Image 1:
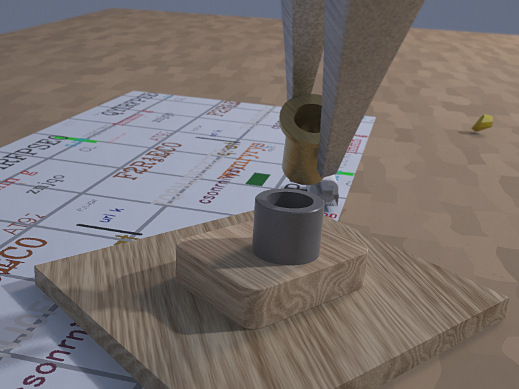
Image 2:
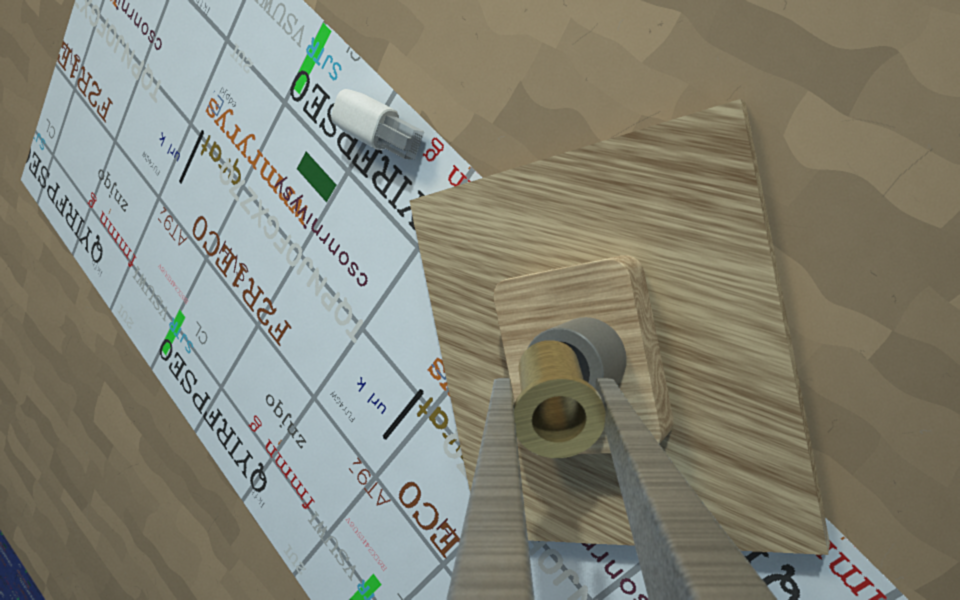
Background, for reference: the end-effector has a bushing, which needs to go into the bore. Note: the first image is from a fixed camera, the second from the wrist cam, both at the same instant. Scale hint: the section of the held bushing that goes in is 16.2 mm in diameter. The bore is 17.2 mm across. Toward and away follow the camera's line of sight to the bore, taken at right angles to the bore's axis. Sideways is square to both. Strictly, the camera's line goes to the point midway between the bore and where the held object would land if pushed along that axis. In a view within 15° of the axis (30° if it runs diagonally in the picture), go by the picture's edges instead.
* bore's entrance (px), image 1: (289, 199)
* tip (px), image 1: (304, 166)
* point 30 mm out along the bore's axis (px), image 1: (296, 118)
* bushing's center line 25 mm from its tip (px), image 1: (313, 118)
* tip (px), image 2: (548, 367)
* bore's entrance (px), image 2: (561, 370)
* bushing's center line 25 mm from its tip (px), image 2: (558, 418)
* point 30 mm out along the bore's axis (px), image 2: (512, 397)
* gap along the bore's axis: 12 mm
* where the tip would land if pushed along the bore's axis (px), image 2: (567, 357)
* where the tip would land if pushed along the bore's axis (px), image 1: (301, 200)
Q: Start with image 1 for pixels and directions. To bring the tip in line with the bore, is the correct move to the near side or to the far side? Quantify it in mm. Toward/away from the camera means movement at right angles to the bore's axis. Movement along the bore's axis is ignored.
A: near side, 1 mm
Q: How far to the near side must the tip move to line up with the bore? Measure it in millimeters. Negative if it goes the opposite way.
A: 1
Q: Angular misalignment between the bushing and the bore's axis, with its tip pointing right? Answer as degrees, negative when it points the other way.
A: -3
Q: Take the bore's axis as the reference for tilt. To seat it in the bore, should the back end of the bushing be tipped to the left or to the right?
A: left
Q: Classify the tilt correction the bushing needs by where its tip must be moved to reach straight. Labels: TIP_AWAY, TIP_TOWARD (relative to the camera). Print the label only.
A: TIP_TOWARD
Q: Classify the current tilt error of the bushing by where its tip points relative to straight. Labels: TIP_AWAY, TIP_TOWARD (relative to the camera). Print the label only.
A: TIP_AWAY
